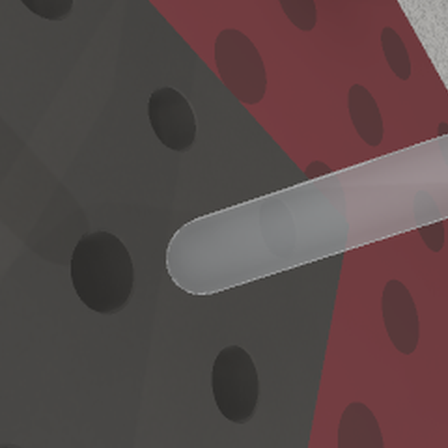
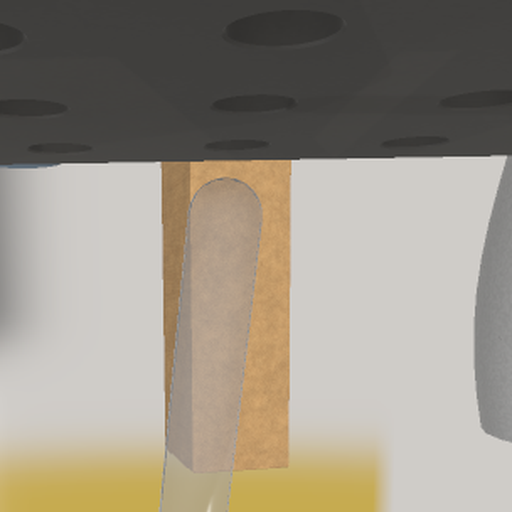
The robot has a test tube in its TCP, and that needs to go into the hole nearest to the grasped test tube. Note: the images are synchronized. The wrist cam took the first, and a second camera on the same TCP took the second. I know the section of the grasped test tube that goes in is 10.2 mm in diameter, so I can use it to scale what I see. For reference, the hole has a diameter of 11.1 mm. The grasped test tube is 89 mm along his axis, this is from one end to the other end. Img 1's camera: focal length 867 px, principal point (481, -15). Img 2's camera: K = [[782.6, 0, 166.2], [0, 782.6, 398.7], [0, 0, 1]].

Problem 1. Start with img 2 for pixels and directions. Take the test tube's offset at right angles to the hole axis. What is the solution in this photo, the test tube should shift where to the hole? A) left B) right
B
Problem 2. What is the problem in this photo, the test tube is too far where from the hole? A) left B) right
A
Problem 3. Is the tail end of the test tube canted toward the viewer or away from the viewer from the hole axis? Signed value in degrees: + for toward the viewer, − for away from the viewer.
-5
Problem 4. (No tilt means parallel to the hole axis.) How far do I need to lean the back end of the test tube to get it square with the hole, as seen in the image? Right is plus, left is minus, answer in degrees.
7°
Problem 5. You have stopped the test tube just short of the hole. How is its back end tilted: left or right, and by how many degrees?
Left, 7°
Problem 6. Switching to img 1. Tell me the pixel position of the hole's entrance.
(105, 270)
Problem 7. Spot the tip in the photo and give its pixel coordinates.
(173, 265)
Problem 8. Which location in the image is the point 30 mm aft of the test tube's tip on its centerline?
(373, 200)
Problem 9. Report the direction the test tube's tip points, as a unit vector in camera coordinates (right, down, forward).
[-0.93, 0.34, 0.15]
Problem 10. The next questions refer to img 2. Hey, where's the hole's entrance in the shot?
(253, 105)
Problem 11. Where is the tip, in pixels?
(229, 178)
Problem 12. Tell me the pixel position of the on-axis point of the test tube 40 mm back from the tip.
(198, 460)
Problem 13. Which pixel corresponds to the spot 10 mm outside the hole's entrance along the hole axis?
(253, 182)
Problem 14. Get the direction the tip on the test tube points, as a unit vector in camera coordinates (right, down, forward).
[0.09, -0.97, -0.23]
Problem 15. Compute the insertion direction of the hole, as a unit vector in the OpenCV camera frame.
[-0.01, -0.99, -0.14]
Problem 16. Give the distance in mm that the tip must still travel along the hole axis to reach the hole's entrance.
9 mm
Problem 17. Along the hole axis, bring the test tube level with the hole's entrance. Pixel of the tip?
(228, 105)
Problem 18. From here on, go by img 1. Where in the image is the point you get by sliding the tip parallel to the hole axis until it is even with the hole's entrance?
(120, 284)
